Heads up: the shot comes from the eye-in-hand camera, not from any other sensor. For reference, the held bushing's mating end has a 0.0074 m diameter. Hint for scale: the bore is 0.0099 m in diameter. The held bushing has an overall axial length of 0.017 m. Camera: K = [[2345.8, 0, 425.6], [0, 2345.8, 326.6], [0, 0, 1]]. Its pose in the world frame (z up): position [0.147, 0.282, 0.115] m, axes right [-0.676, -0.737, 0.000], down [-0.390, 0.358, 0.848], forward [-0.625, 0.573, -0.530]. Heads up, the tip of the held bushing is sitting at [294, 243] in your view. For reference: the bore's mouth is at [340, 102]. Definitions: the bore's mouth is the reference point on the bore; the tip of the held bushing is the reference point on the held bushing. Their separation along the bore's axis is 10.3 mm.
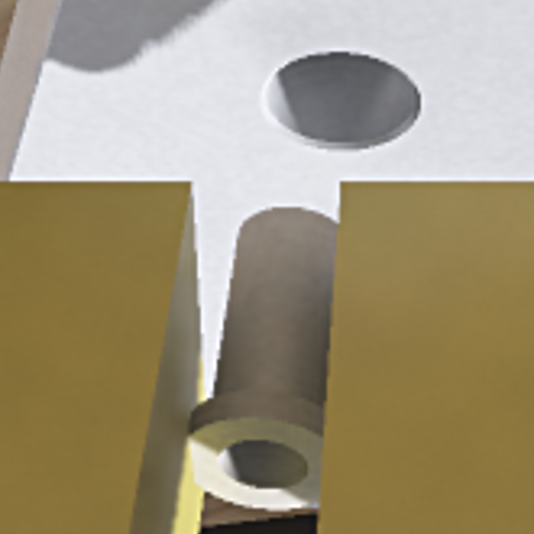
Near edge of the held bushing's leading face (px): [295, 207]
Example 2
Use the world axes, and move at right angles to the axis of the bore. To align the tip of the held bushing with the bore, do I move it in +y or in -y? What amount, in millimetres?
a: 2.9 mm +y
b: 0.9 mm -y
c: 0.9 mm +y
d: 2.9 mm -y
d
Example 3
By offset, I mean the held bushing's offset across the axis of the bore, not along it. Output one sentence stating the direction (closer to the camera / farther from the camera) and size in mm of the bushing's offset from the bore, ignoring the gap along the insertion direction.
The bushing is 1.5 mm farther from the camera.
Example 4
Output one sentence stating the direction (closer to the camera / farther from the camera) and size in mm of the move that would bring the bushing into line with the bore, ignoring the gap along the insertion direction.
Move it 1.5 mm closer to the camera.
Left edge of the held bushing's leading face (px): [237, 237]
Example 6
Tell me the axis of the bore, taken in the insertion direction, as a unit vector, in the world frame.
[0.00, 0.00, -1.00]
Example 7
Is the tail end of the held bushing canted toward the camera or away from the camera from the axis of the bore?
Toward
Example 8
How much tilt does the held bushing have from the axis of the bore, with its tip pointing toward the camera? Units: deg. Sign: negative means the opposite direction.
-4
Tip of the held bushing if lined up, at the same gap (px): [337, 231]
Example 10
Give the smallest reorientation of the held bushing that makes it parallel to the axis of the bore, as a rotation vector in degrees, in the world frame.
[0, -6, 0]
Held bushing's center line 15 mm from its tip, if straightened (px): [287, 448]
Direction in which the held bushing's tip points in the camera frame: [0.08, -0.80, 0.59]
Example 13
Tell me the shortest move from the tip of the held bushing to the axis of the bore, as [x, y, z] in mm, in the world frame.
[-0.9, -2.9, 0.0]
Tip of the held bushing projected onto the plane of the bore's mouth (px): [299, 114]
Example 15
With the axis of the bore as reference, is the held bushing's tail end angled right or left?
Left
